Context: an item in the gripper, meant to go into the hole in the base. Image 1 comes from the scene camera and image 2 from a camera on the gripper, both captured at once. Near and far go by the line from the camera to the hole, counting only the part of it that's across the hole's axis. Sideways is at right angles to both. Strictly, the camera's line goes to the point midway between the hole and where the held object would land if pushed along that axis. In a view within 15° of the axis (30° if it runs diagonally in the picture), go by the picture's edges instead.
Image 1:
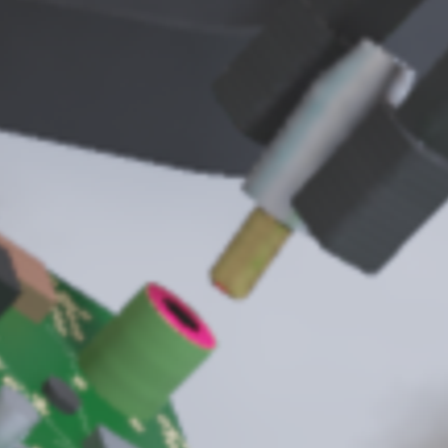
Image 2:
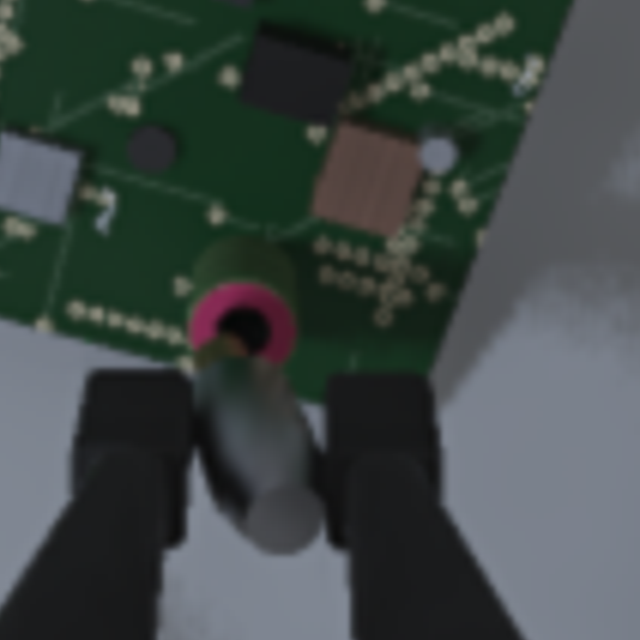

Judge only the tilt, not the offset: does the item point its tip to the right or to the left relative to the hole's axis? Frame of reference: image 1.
Right

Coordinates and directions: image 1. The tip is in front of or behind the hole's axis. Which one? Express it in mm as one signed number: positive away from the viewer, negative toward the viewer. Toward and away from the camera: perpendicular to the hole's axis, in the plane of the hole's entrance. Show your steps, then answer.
Image 1: tip at (223,291), hole at (180,315)
Image 2: tip at (219,357), hole at (242,331)
Let g be the gap along the axis, d the offset away from image 1's camera, and s the offset to the right in image 1
s ≈ 1.6 mm
In image 1 it looks 5.4 mm out along the axis: 0.96 g + 0.28 d = 5.4
In image 2 it looks -2.2 mm across the axis (right is positive): 0.71 d - 0.71 s = -2.2
Solving: g = 6.1 mm, d = -1.5 mm
Answer: -1.5

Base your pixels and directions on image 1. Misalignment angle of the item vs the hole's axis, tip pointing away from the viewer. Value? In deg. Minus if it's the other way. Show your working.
If it were straight, the item would be seen about 75° from end-on
It's seen about 82° from end-on
Its back end leans 82 - 75 = 7° away from the viewer, so its tip points toward the viewer
Answer: -7
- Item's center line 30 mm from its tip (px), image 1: (374,76)
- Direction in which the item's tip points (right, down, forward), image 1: [-0.55, 0.82, 0.18]
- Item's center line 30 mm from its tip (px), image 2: (278,503)
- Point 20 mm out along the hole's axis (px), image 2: (239,421)
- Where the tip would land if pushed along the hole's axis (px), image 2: (220,331)
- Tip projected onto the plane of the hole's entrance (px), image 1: (188,327)

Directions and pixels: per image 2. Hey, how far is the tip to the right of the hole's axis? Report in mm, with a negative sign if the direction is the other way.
-2.2

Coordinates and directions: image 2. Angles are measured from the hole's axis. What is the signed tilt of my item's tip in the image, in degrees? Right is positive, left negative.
-11°
